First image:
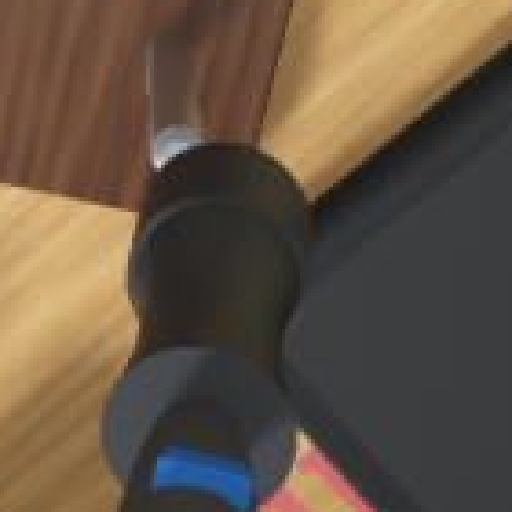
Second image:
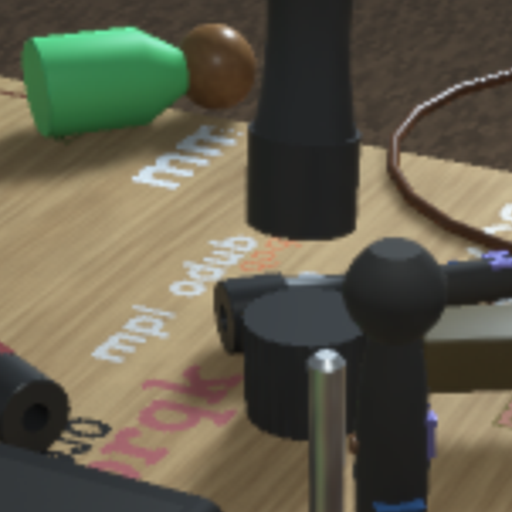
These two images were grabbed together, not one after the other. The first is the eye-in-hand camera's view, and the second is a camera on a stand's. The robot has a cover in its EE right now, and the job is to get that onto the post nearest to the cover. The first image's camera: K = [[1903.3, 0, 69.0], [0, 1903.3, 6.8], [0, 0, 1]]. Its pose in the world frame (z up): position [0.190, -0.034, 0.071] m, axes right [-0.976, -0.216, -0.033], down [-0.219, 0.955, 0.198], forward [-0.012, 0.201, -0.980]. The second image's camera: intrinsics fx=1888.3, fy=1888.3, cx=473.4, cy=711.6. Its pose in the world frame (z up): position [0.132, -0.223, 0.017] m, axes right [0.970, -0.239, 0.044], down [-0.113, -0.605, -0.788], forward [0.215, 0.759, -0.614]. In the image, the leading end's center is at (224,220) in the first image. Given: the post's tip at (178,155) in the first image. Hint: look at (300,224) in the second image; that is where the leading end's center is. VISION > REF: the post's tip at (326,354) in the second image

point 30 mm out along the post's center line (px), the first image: (187,256)
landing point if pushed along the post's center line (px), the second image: (302,358)
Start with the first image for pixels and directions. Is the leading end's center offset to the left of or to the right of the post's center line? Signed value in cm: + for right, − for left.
0.35
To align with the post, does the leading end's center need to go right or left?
left
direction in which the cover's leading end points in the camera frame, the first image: [0.12, -0.28, 0.95]
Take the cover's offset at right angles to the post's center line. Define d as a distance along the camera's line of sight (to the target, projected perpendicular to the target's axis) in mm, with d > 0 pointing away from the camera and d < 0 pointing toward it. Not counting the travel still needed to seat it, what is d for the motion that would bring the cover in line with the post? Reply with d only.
-0.6
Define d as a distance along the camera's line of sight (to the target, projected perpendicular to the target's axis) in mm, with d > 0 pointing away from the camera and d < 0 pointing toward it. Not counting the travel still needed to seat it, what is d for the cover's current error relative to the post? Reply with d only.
0.6
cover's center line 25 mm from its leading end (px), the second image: (308,30)
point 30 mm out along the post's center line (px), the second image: (325,147)
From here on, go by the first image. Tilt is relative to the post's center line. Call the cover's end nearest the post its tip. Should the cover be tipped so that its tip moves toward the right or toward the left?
Its tip should move toward the left.
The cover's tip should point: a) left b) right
a
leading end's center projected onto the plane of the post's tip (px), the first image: (214,157)
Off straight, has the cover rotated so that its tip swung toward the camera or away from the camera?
Toward the camera
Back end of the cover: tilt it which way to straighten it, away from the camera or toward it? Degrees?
Toward the camera, 4°
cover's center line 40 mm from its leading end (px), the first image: (196,453)
